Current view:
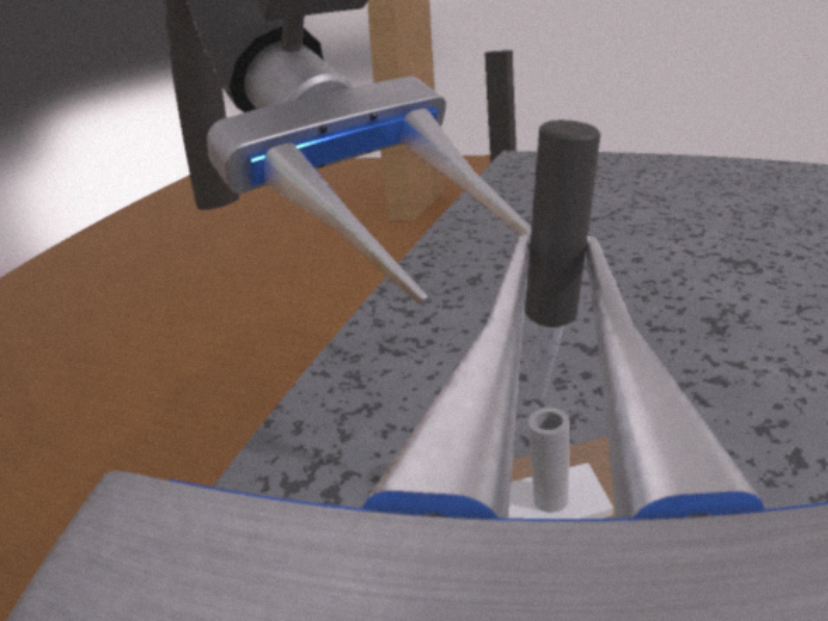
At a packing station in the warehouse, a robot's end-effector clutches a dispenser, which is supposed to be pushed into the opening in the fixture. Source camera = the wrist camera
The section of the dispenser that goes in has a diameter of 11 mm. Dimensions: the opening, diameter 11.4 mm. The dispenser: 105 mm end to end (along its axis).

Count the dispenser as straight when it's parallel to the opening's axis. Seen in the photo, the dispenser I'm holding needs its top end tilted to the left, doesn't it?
Yes
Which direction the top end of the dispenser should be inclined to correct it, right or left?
It should be inclined to the left.
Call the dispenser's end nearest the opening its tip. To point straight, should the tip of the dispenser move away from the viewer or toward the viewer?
toward
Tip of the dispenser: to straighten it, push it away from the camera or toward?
Toward
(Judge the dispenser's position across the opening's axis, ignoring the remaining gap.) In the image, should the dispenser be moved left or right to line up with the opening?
Right
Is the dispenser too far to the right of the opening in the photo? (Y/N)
N
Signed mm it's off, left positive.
2.4 mm
